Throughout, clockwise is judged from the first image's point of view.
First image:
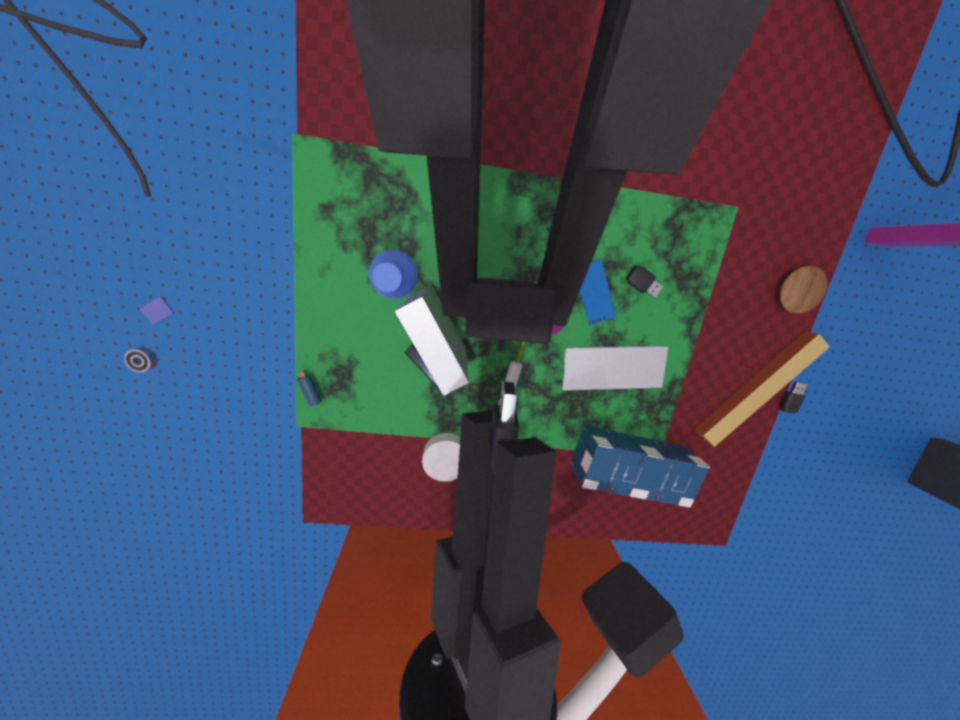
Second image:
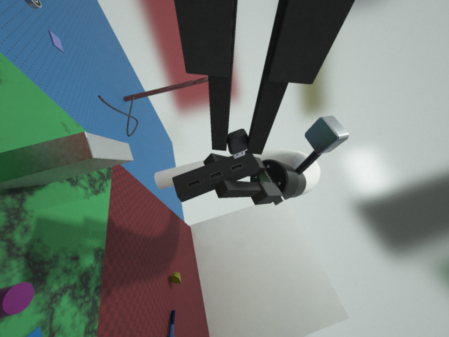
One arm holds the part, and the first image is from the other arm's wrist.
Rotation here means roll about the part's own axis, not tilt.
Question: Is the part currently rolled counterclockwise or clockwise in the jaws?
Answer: clockwise
